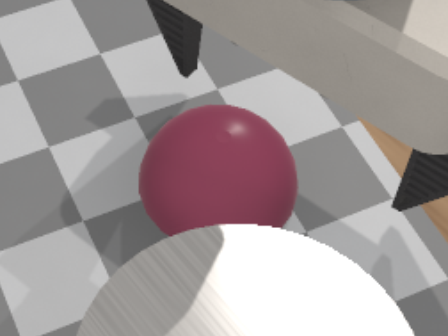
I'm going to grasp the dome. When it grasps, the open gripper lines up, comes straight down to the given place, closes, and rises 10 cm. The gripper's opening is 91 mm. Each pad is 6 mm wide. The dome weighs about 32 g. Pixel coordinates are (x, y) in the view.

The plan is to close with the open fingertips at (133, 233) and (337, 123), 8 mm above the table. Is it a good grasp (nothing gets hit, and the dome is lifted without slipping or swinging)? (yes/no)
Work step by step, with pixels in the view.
Way in: clear.
The fingers overlap it by 21 mm from their tips.
Width at the pads: 55 mm
Once gripped, the pads press on it about 20° from head-on.
Weight: about 32 g
Center of mass: (219, 166), 6 mm horizontally from the middle of where it's gripped
The pads can hold that.
Answer: yes
